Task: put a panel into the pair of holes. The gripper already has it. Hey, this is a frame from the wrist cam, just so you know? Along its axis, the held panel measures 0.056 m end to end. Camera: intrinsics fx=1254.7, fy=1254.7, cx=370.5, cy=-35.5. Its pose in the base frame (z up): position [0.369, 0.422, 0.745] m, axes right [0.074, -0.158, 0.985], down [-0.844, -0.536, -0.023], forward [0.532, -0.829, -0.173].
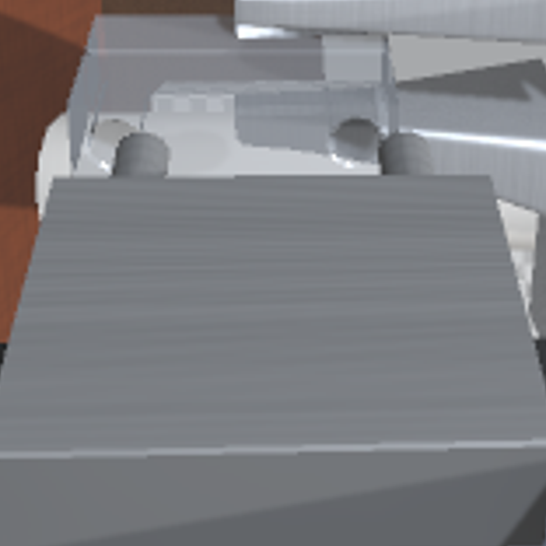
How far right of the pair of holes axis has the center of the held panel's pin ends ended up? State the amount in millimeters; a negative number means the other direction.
5.3

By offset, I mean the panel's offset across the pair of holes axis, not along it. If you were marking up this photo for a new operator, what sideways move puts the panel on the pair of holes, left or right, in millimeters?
Left, 5.3 mm

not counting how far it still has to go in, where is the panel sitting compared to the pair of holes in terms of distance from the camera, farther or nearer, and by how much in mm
nearer, 5.9 mm

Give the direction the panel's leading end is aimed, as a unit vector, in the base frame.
[0.84, -0.50, -0.21]

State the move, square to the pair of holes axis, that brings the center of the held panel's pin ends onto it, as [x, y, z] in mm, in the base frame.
[-3.9, -3.5, -6.0]

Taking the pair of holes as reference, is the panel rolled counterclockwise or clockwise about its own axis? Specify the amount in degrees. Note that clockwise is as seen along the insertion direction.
0°

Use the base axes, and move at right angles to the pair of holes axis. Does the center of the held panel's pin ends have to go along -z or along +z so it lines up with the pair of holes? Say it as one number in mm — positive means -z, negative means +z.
6.0

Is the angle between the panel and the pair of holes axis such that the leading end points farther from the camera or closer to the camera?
closer

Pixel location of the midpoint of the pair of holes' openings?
(235, 144)

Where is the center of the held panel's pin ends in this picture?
(274, 151)

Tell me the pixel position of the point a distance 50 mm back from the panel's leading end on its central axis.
(273, 452)

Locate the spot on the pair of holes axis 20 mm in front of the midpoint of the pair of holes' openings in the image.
(230, 227)

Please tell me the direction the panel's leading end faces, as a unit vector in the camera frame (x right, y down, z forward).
[-0.07, -0.44, 0.90]

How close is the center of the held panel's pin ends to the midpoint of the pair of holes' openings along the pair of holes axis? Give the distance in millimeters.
11.3 mm

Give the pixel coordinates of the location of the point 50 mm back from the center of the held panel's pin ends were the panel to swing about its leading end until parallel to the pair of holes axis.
(271, 433)

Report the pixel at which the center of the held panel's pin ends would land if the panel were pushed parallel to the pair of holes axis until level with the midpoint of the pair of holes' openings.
(274, 107)
